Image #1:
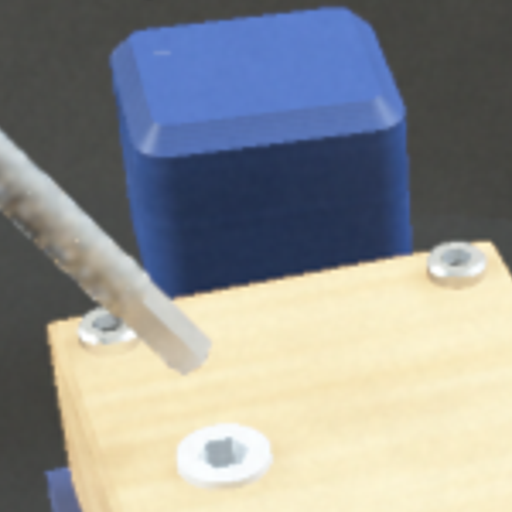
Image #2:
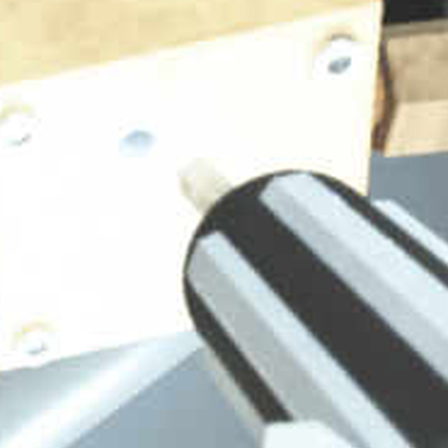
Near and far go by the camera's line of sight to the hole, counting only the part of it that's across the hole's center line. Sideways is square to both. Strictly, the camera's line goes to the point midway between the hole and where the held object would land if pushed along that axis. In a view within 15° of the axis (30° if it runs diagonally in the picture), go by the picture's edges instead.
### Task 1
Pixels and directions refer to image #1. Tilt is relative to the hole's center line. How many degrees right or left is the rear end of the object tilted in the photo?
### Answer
31° left.
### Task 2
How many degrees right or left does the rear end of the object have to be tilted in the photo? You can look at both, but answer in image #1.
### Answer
31° right.
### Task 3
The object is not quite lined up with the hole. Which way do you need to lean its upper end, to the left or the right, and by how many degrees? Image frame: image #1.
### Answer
To the right, 31°
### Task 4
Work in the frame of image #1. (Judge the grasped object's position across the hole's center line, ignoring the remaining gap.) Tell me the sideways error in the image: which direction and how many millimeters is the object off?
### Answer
Left, 2 mm
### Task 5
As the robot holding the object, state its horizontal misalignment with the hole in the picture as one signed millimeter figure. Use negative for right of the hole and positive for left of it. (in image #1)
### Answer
+2 mm
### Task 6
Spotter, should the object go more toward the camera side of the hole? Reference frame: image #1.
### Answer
Yes
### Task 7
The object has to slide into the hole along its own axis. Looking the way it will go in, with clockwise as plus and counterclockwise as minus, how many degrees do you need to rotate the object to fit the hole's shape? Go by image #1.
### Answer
-7°
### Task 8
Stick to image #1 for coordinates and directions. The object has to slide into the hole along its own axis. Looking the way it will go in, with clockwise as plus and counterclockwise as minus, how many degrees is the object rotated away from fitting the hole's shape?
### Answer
+7°
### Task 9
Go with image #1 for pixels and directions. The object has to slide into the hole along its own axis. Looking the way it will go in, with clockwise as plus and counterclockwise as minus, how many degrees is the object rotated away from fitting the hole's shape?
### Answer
+7°
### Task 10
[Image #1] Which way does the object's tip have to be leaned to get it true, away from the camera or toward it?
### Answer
Toward
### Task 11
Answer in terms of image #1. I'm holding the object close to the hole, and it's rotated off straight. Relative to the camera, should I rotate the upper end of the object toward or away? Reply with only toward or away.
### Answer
away
